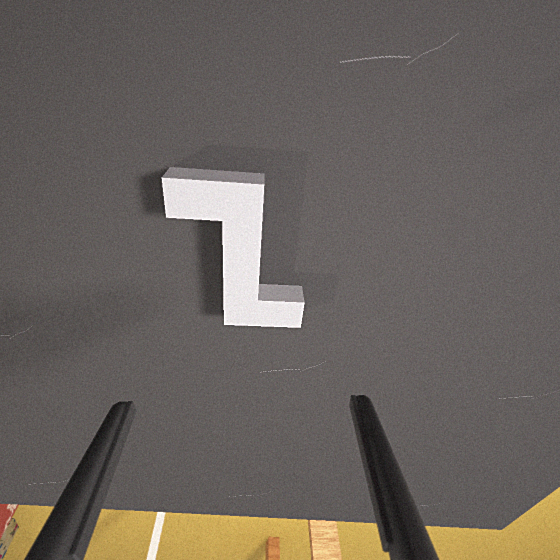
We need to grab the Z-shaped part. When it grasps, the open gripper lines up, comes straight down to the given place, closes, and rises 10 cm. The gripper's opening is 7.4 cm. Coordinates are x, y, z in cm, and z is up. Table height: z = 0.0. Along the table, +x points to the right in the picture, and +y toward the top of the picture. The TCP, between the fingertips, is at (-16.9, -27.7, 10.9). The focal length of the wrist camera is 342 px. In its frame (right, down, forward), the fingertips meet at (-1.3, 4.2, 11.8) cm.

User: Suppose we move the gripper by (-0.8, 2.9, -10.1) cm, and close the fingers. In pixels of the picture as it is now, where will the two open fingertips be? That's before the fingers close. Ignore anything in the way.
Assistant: (166, 210) and (303, 209)

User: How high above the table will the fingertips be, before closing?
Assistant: 0.9 cm

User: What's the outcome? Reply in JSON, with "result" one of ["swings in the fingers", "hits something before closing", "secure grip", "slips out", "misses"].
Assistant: {"result": "secure grip"}

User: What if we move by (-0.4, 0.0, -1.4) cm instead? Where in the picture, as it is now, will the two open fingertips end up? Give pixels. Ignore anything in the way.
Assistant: (135, 372) and (331, 367)

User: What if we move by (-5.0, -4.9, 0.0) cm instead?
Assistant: (41, 481) and (218, 475)
